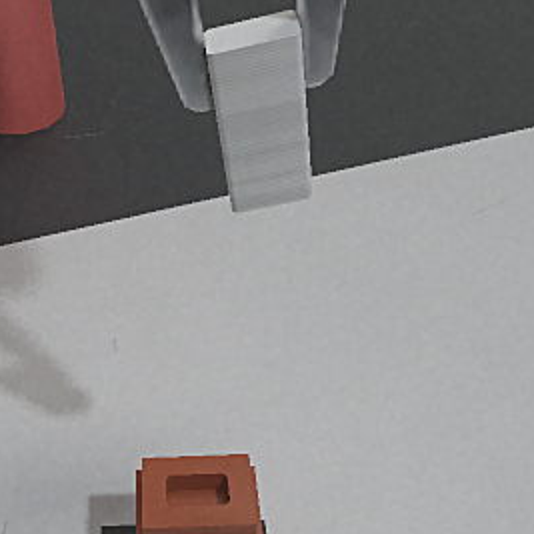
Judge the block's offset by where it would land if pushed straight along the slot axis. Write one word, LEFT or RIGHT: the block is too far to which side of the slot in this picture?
RIGHT
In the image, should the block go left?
Yes
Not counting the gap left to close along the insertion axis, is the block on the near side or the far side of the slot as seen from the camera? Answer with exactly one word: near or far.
far
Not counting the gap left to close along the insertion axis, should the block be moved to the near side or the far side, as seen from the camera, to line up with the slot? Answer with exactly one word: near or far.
near
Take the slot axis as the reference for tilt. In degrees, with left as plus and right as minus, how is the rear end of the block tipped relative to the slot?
+9°
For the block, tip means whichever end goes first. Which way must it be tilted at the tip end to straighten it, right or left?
left
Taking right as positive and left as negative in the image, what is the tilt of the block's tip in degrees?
9°
